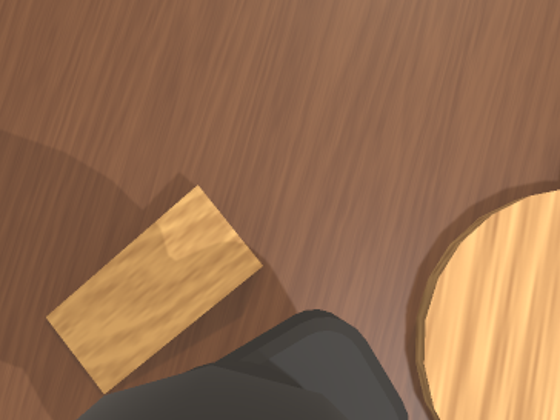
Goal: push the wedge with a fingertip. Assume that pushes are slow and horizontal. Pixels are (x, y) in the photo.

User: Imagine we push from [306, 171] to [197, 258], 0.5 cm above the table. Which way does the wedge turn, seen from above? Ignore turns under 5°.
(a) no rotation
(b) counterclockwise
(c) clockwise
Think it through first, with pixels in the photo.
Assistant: In the photo, it goes mostly left.
The center of mass is at [173, 275].
The push's line passes through the center of mass.
Pushing left, through the center of mass, slides it with almost no turn.
Answer: a
